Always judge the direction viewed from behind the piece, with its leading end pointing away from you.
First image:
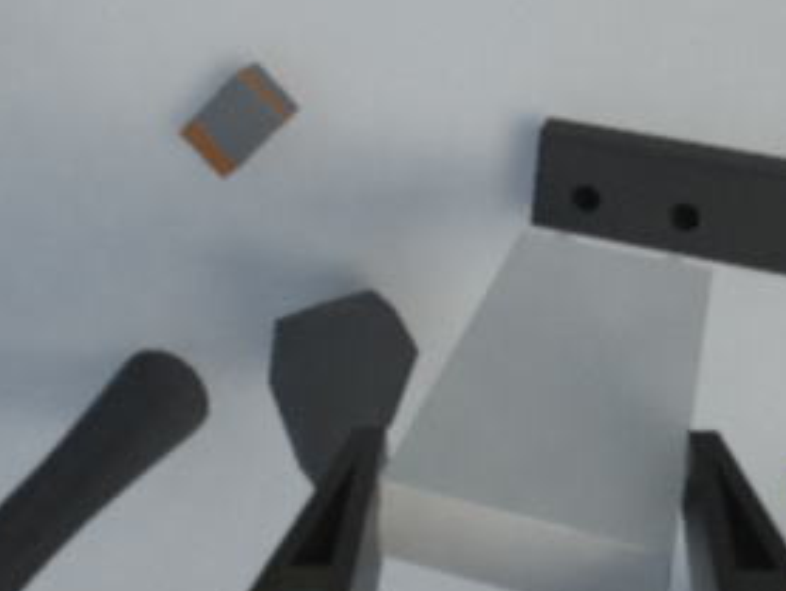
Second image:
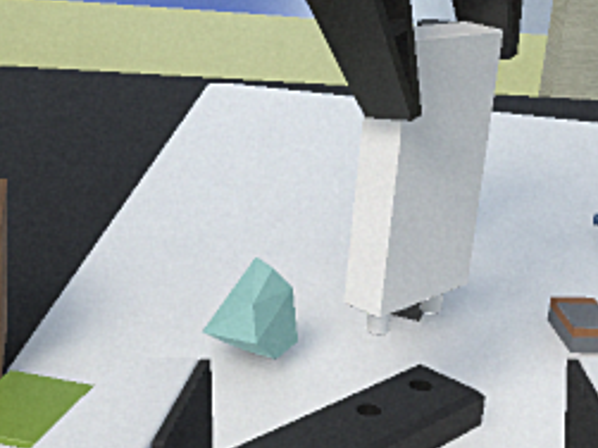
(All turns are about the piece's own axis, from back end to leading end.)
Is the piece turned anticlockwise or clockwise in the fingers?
Clockwise
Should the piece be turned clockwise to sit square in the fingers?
No
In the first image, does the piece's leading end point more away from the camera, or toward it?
Away
